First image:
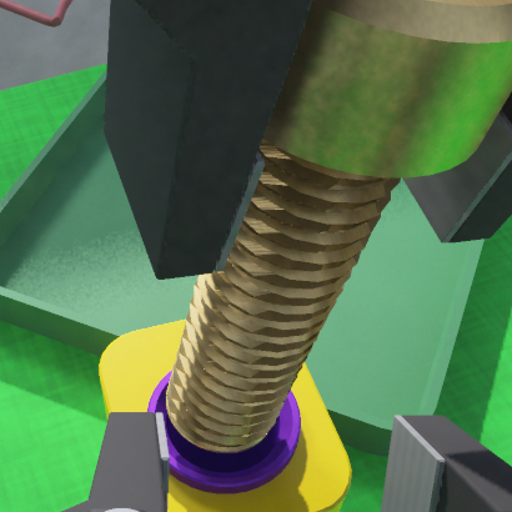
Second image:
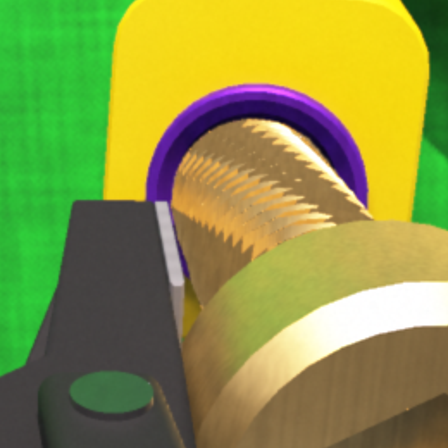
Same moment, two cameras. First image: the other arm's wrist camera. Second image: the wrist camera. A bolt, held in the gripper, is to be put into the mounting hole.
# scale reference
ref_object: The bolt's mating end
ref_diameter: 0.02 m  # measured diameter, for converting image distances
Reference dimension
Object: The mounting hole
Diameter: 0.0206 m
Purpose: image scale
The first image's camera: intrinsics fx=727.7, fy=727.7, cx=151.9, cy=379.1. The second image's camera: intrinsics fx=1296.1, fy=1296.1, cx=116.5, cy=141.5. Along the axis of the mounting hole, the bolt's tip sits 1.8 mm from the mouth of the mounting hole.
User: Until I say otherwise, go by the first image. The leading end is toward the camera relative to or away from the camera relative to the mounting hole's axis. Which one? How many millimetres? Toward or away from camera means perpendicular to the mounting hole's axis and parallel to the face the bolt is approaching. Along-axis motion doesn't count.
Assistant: away, 0.4 mm

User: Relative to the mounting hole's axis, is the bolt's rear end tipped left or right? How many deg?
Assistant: right, 10 degrees

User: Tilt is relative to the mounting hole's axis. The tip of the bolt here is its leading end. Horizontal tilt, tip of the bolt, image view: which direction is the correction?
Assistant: Right

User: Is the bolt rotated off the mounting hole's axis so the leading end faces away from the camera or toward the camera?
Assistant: toward

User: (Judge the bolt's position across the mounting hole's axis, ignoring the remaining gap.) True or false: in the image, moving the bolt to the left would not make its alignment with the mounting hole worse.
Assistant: False

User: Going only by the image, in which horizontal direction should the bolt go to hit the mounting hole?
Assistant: Rightward

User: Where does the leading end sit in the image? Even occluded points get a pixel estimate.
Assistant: (218, 407)

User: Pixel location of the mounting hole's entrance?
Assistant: (223, 415)

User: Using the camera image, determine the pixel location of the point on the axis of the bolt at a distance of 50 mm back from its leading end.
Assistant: (307, 181)

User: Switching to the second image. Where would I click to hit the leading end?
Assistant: (249, 194)

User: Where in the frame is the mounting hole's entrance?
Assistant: (255, 197)

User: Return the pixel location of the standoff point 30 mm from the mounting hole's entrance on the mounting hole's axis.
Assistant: (244, 272)

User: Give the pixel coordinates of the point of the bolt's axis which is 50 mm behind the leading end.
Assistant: (333, 351)

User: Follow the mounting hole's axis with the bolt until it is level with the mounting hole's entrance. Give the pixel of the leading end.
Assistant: (250, 191)

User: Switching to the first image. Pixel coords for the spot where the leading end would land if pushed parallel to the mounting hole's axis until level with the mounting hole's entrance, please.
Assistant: (218, 413)
